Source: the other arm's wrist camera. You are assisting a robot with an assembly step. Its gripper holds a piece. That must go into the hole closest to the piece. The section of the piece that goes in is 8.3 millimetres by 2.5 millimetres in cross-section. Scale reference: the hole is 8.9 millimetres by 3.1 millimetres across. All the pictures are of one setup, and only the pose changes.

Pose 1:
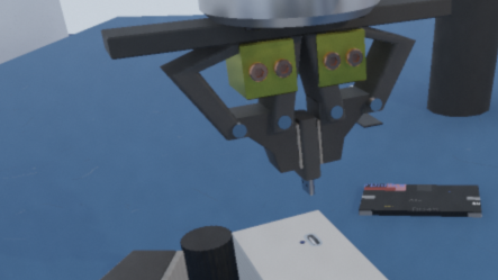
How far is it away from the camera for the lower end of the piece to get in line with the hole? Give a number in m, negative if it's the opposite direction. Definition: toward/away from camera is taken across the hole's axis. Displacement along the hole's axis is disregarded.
0.0000
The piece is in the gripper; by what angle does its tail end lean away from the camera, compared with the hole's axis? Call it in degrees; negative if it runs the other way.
0.0
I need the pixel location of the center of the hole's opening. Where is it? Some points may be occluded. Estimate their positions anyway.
(313, 239)
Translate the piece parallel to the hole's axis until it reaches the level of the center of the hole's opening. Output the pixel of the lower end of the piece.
(313, 239)
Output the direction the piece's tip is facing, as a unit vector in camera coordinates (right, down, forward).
[0.03, 0.89, 0.46]

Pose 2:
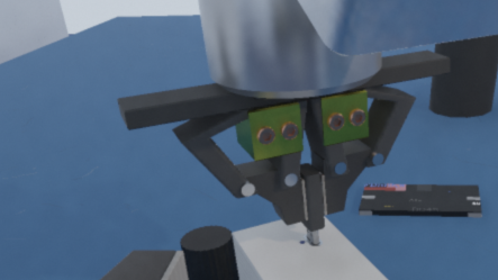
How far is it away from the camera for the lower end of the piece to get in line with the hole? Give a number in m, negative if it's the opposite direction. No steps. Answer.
0.0001
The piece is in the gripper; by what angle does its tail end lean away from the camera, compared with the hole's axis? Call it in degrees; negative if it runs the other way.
0.0
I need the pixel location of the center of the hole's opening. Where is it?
(313, 239)
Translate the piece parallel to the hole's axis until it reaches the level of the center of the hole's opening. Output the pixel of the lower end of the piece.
(313, 239)
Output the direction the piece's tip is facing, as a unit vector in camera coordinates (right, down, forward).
[0.03, 0.89, 0.46]

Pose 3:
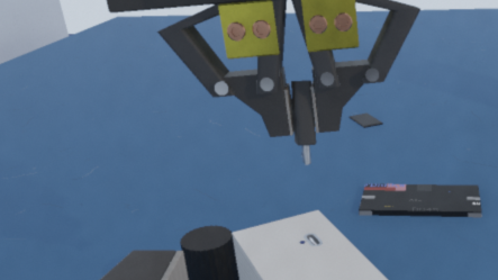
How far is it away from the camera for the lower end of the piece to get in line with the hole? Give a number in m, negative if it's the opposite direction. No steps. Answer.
-0.0027
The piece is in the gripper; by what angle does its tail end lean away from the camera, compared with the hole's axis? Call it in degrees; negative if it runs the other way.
14.7
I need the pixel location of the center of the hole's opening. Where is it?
(313, 239)
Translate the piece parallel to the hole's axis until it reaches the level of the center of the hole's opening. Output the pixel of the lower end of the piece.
(313, 236)
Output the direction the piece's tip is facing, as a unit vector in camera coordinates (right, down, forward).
[0.04, 0.97, 0.22]

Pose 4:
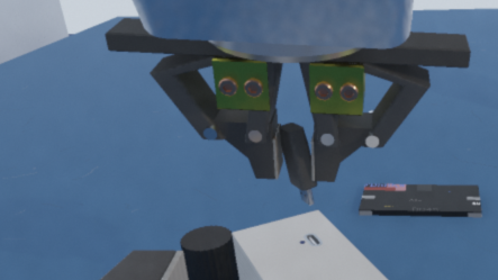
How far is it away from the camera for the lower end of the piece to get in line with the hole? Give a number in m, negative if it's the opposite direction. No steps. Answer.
-0.0018
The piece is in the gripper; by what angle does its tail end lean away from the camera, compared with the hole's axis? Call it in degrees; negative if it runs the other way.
3.5
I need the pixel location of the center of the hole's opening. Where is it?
(313, 239)
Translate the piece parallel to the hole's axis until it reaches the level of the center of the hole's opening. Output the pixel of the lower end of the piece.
(311, 237)
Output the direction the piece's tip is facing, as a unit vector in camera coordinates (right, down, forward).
[0.16, 0.89, 0.42]

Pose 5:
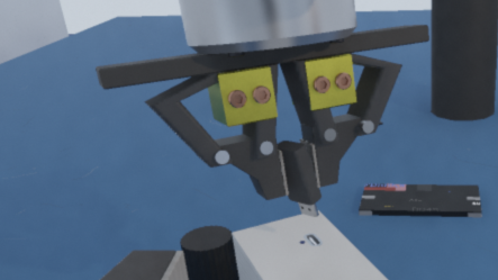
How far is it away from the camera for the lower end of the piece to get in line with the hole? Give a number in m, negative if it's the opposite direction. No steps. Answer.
-0.0014
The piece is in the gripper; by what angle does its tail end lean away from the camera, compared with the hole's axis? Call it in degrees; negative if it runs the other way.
-3.8
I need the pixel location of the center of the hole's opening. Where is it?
(313, 239)
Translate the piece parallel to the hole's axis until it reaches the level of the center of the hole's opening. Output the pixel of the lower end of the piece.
(312, 237)
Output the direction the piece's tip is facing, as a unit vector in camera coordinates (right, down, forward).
[0.20, 0.83, 0.53]

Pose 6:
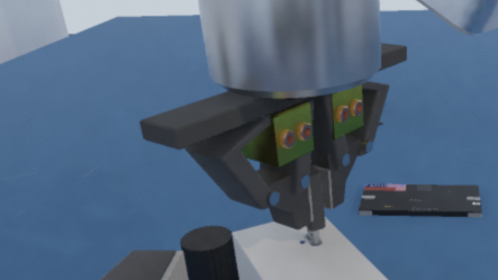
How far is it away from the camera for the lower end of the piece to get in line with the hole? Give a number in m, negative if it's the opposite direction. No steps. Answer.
0.0000
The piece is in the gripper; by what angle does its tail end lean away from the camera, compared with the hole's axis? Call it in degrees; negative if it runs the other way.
-0.3
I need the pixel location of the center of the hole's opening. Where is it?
(313, 239)
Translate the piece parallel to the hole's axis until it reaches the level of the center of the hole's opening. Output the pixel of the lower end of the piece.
(313, 239)
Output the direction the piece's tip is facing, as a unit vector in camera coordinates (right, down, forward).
[0.03, 0.88, 0.46]
